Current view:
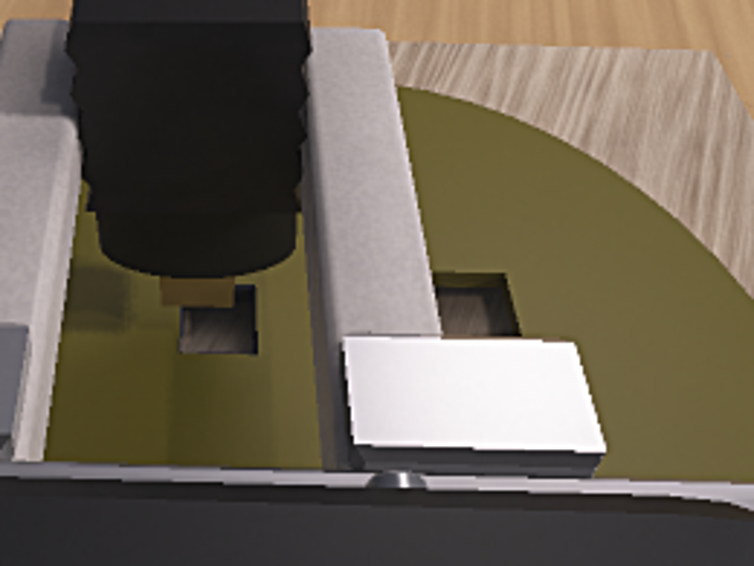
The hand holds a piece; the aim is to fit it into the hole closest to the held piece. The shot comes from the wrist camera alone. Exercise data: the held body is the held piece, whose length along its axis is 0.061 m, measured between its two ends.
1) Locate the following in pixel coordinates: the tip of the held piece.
[198, 276]
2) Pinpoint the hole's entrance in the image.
[218, 317]
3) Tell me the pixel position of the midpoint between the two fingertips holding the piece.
[194, 58]
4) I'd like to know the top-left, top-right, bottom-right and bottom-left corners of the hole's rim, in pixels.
[183, 285], [253, 287], [255, 352], [181, 350]
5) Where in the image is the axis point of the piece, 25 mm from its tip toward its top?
[195, 168]
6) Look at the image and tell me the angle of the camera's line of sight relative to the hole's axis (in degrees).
33
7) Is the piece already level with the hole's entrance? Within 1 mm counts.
no
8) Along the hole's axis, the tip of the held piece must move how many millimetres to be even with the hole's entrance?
10.9 mm
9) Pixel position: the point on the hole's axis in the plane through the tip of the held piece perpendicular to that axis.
[220, 275]
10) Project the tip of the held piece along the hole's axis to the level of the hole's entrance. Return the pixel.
[196, 318]
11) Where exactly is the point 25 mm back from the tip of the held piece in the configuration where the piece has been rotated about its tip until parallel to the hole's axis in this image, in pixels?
[202, 165]
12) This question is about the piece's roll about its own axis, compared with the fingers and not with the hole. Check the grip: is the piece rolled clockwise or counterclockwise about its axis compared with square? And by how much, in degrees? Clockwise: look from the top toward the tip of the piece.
0 degrees
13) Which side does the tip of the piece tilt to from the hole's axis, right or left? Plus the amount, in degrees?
2 degrees right
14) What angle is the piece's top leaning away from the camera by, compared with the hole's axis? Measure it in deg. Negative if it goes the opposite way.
-1
